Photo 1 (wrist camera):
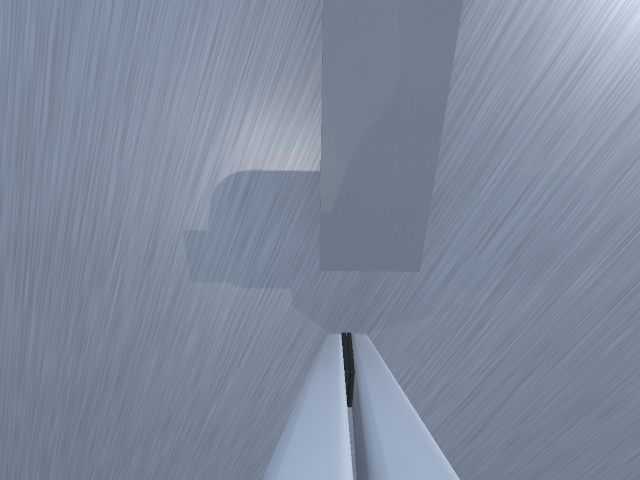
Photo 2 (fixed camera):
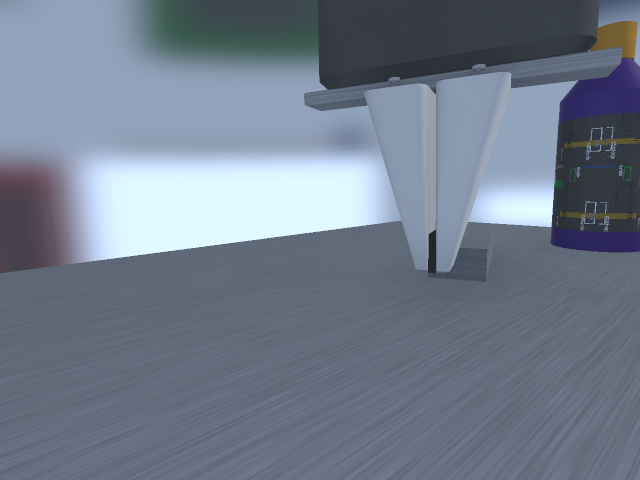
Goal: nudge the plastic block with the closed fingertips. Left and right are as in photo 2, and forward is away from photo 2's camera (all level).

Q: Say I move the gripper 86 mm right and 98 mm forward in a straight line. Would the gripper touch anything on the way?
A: Yes.
